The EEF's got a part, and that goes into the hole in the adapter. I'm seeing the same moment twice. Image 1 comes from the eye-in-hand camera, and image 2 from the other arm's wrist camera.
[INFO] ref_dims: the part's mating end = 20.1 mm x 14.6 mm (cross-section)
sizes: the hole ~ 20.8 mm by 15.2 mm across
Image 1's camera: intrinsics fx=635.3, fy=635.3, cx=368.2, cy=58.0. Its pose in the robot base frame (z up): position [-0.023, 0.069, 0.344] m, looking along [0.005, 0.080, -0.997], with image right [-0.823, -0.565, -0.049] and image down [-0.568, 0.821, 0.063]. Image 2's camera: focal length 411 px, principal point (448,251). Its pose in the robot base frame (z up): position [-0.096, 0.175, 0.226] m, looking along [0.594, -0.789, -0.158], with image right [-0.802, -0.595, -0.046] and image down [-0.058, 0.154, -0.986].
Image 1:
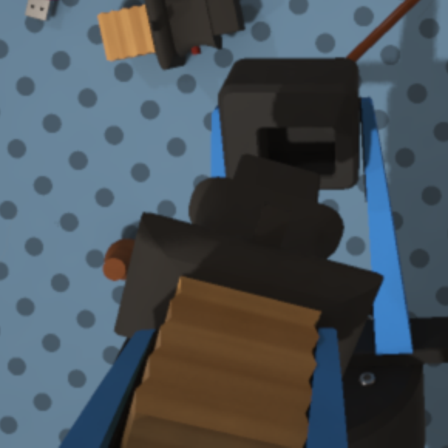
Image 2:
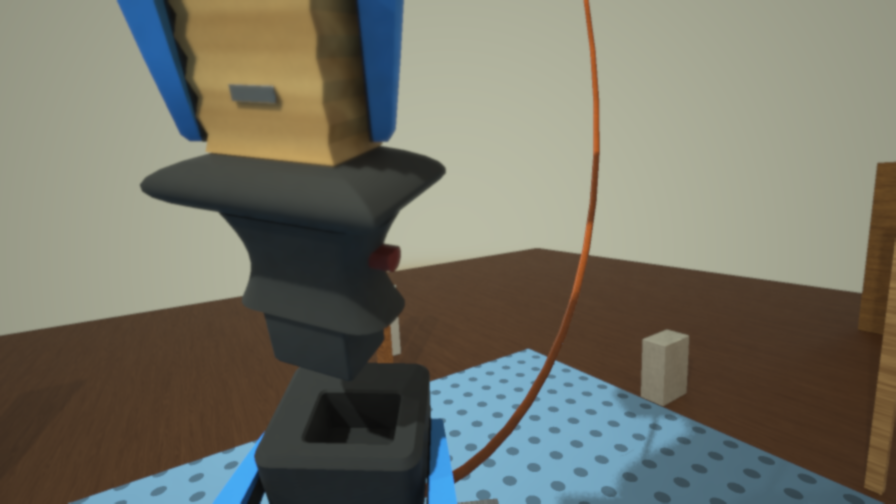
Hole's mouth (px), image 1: (297,152)
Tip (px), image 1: (274,186)
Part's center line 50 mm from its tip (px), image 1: (236,345)
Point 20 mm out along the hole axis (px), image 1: (289,194)
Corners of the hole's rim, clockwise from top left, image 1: (257,128), (334,128), (335,176), (261,176)
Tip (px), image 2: (331,350)
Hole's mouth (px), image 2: (355,414)
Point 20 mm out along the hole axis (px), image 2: (345,350)
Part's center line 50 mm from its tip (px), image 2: (292,121)
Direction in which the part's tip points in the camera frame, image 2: [0.00, 0.89, 0.46]
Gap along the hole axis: 0.0188 m
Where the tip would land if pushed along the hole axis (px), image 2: (341,409)
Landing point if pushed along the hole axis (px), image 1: (283,148)
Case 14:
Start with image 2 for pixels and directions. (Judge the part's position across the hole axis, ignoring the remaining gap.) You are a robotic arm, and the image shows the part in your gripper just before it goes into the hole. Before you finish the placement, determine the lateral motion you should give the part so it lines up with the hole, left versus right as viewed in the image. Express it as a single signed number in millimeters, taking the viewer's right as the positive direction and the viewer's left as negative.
+2.9 mm
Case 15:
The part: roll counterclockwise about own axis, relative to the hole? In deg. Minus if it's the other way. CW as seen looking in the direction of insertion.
-19
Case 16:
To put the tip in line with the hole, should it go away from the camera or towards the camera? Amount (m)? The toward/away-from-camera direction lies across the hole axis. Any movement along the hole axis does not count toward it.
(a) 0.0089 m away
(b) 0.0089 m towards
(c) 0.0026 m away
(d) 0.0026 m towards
d
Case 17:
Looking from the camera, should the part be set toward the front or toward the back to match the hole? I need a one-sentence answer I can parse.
It should be set toward the front.
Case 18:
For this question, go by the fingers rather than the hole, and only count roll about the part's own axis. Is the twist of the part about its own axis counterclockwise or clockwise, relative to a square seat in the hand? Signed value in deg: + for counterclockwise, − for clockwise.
-19
